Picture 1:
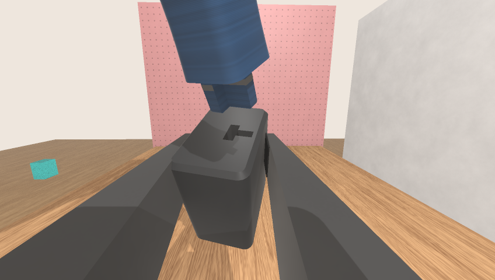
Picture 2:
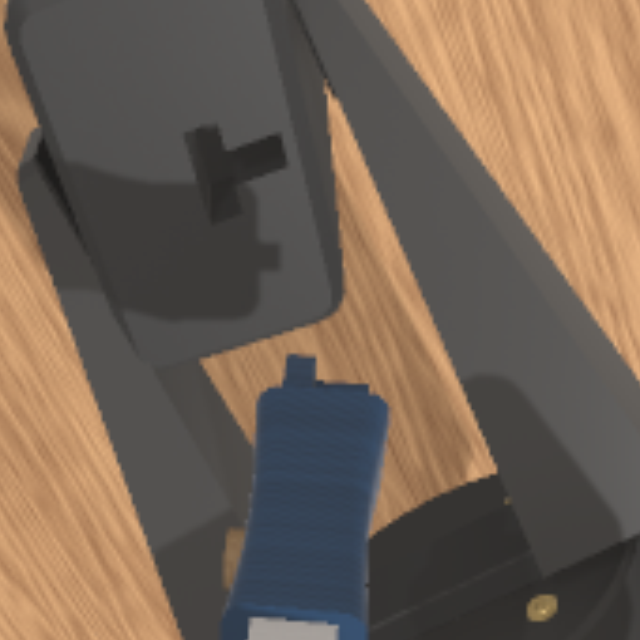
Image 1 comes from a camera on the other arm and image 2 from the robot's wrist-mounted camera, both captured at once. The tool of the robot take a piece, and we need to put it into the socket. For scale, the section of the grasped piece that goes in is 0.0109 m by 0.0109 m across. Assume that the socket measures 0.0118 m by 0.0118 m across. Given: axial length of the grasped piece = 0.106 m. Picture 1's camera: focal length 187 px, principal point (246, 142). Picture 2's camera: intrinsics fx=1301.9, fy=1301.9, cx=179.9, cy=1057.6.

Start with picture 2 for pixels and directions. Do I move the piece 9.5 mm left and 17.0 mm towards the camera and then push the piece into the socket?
Not yet. Swing the piece's rear end 8.4° right and 5.0° towards the camera, pivoting on its leading end. Turn it 17.5° counterclockwise, as seen from its rear end. Then make that move, and slide it straight in.
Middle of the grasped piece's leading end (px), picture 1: (237, 104)
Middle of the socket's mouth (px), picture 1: (239, 133)
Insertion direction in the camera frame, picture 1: [0.04, 0.79, 0.62]
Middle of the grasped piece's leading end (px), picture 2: (326, 392)
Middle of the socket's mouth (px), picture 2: (240, 165)
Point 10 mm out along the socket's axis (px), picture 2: (241, 208)
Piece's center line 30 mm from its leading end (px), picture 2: (303, 567)
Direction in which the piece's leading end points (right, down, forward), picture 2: [0.14, -0.91, 0.39]
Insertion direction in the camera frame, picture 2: [0.00, -0.87, 0.49]
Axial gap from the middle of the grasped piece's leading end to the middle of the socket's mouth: 23.6 mm
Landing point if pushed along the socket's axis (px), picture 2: (318, 286)
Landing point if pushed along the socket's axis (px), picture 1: (242, 164)
